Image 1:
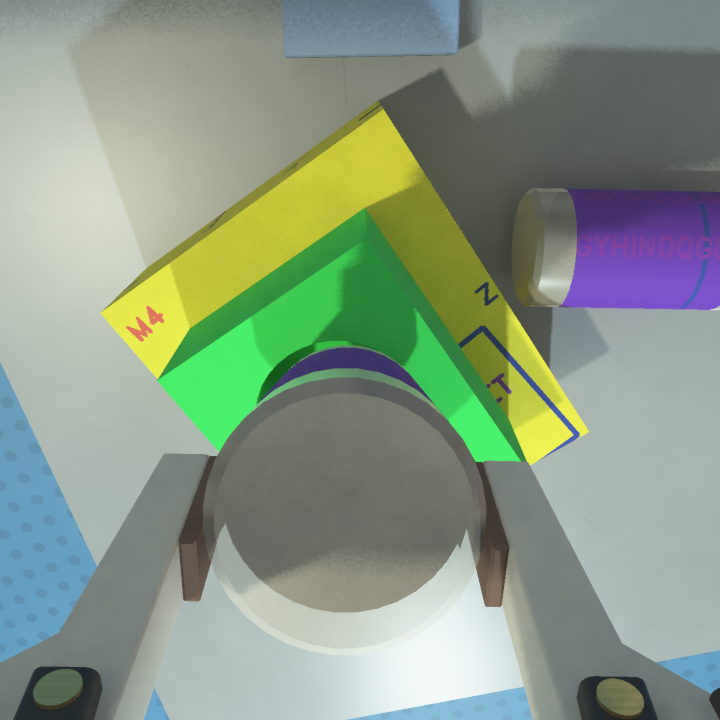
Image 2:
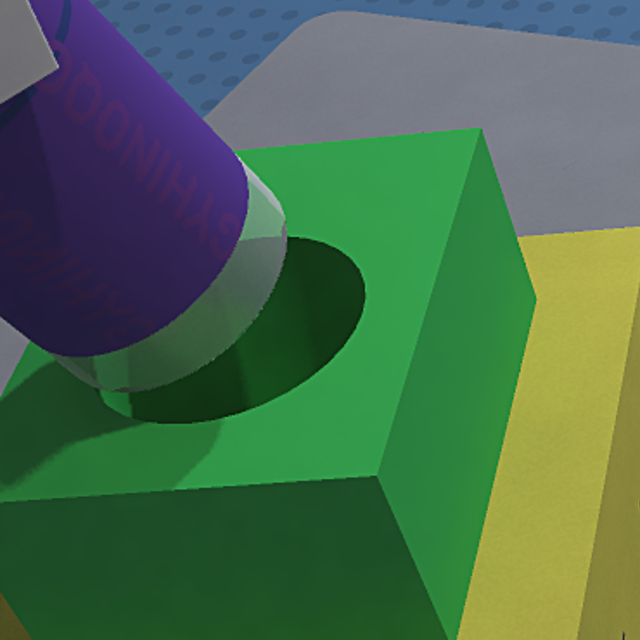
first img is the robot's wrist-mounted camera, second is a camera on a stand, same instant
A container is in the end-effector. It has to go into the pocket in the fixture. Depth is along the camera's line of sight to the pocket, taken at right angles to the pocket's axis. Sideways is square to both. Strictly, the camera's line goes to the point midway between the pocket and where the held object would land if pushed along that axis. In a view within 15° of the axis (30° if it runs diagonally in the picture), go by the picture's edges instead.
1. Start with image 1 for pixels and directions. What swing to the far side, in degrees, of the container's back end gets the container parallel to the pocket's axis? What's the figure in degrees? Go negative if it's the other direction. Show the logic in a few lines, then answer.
If it were straight, the container would be seen about 27° from end-on
It's seen about 10° from end-on
Its back end leans 27 - 10 = 17° to the near side, so its leading end points to the far side
Answer: 17
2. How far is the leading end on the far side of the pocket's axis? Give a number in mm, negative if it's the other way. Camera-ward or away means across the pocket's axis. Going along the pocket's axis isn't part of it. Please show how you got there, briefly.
Image 1: leading end at [347, 424], pocket at [338, 418]
Image 2: leading end at [179, 286], pocket at [228, 325]
Let g be the gap along the axis, d the offset away from image 1's camera, and s the offset to the right in image 1
s ≈ 2.4 mm
In image 1 it looks 1.4 mm out along the axis: 0.45 g + 0.89 d - 0.01 s = 1.4
In image 2 it looks 8.6 mm out along the axis: 0.81 g + 0.22 d + 0.54 s = 8.6
Solving: g = 9.9 mm, d = -3.4 mm
Answer: -3.4
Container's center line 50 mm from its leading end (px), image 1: [346, 469]
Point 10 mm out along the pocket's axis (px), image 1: [337, 436]
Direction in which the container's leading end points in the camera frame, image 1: [-0.01, -0.08, 1.00]
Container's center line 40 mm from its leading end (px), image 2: [7, 130]
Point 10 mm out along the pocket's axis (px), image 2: [205, 277]
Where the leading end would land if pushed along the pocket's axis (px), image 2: [202, 332]
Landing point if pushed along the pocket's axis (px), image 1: [347, 407]
